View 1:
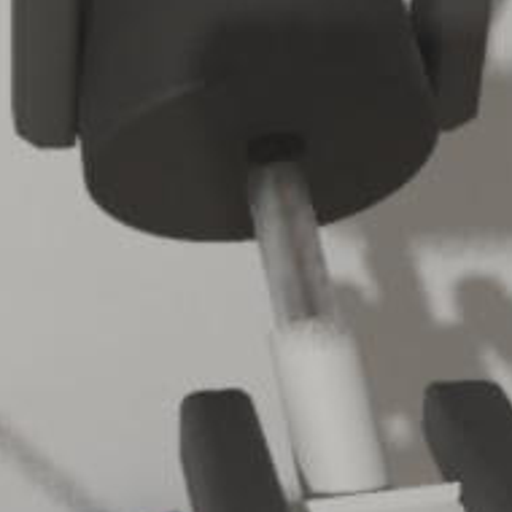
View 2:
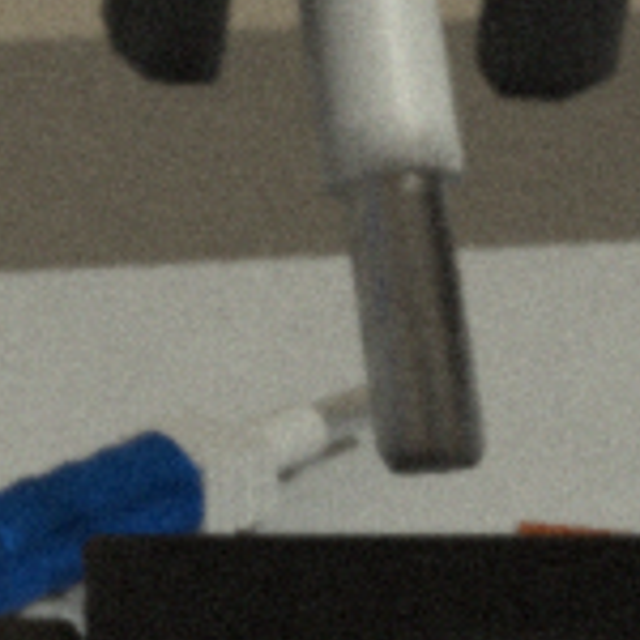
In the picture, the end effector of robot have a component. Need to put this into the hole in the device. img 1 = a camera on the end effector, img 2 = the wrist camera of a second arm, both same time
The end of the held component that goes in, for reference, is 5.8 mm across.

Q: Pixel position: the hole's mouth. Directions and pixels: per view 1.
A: (275, 149)
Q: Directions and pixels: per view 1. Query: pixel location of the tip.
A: (272, 171)
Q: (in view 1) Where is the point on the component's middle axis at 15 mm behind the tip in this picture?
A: (307, 323)
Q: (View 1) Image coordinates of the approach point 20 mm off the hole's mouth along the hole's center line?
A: (316, 340)
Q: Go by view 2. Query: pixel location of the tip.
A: (434, 468)
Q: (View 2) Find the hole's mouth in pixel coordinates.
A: (407, 535)
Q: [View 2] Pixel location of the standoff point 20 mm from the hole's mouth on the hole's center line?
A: (383, 166)
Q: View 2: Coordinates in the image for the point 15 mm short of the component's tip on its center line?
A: (394, 195)
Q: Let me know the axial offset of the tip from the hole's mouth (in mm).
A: 3.5
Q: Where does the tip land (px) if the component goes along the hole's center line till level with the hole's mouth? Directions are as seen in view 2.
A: (439, 535)
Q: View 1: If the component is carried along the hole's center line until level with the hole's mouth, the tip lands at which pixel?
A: (266, 140)
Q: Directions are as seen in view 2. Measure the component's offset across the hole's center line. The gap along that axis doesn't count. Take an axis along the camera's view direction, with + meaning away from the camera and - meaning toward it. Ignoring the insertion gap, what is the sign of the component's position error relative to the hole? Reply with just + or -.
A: -
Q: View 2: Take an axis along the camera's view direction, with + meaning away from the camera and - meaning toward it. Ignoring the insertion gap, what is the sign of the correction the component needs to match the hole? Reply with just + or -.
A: +
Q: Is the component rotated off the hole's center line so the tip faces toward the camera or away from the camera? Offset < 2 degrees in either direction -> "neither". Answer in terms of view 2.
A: toward
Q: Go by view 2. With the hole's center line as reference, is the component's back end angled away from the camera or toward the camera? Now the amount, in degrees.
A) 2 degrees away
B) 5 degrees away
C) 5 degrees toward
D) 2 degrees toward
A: B
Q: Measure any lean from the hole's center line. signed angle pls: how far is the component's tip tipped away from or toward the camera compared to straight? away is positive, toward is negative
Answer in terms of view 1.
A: -7°
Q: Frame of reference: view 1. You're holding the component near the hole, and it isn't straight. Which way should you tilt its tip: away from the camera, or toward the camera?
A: away
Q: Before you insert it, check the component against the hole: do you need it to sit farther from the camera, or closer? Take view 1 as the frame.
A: Farther
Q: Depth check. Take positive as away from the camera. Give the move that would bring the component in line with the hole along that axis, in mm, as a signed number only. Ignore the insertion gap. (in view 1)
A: +2.1
